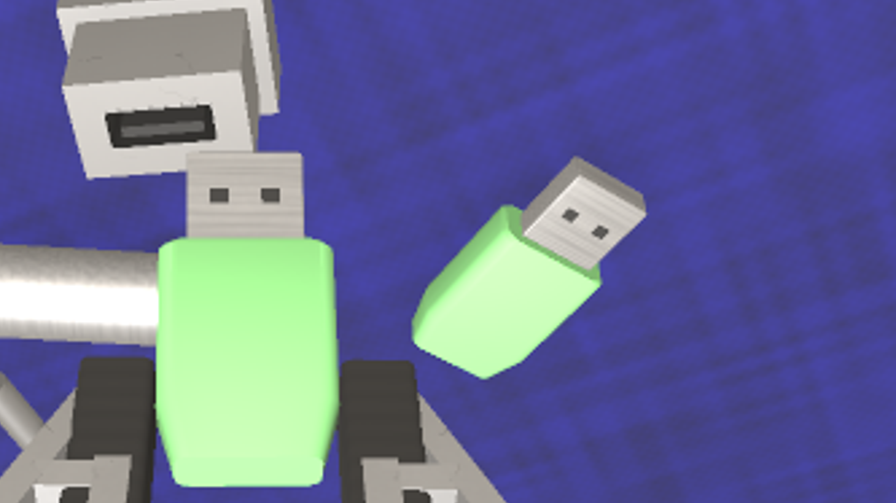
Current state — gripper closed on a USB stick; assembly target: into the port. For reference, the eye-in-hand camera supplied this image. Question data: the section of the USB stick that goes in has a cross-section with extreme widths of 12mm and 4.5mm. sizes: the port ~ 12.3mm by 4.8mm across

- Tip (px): (244, 164)
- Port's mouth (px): (160, 126)
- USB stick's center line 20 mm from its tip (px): (246, 326)
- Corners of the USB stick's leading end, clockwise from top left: (187, 150), (302, 151), (300, 177), (188, 177)
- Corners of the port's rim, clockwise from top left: (103, 113), (211, 104), (217, 140), (112, 148)
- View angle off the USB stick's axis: 52 deg
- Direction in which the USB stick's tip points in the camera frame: [-0.02, -0.91, 0.42]
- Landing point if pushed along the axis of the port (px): (249, 96)
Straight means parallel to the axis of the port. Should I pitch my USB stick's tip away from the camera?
Yes.
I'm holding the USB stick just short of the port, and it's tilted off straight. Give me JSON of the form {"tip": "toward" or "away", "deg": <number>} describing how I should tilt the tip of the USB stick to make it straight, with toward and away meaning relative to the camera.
{"tip": "away", "deg": 15}
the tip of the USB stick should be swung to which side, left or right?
right
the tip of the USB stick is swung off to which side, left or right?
left
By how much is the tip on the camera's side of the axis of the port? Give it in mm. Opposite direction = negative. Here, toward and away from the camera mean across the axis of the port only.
5.6
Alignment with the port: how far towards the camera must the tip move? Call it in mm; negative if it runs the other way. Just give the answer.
-5.6
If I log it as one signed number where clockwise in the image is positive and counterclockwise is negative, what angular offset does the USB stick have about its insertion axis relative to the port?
9°
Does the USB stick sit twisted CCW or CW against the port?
It sits twisted 9° CW.
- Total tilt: 16 deg
